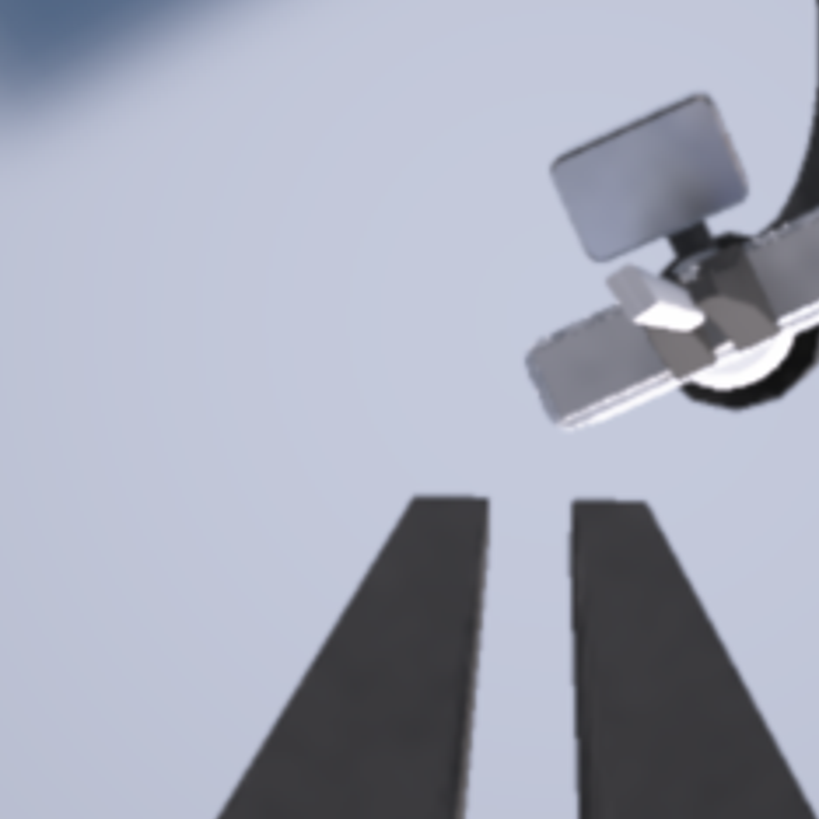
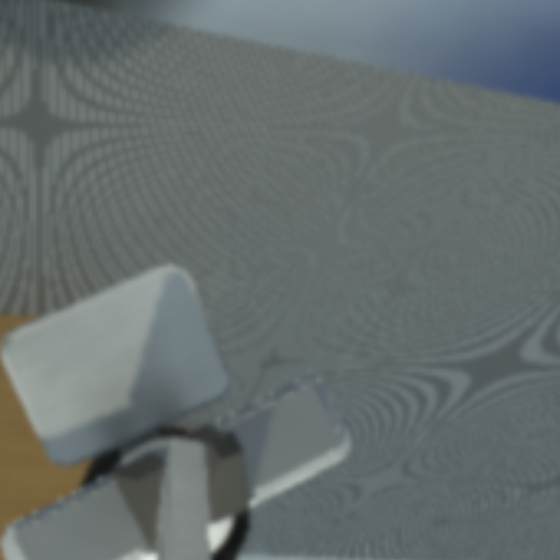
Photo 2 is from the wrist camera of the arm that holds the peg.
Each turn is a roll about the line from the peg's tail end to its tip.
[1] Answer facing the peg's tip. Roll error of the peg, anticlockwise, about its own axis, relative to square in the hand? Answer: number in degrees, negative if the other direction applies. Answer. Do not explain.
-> +8
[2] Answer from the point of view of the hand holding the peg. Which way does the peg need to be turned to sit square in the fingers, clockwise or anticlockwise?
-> Anticlockwise
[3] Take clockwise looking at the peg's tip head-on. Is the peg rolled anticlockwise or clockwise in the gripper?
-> Anticlockwise
